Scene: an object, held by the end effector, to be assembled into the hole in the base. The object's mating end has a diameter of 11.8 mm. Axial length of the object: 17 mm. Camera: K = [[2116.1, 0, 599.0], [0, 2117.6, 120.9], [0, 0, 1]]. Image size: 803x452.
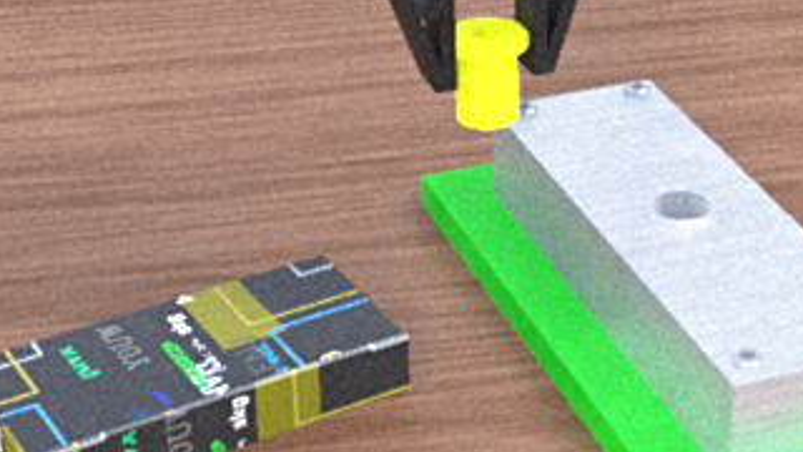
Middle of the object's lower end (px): (487, 115)
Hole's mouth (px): (681, 205)
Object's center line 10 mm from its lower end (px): (486, 67)
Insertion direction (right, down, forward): [-0.02, 0.89, 0.46]
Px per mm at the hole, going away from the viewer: 2.4
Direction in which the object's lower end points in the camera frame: [0.00, 0.90, 0.43]
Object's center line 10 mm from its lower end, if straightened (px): (487, 68)
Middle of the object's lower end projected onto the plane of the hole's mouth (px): (487, 245)
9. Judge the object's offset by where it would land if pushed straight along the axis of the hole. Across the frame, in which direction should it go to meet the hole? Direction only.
right
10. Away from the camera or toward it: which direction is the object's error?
Toward the camera.
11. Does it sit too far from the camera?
No.
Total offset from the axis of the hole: 43 mm
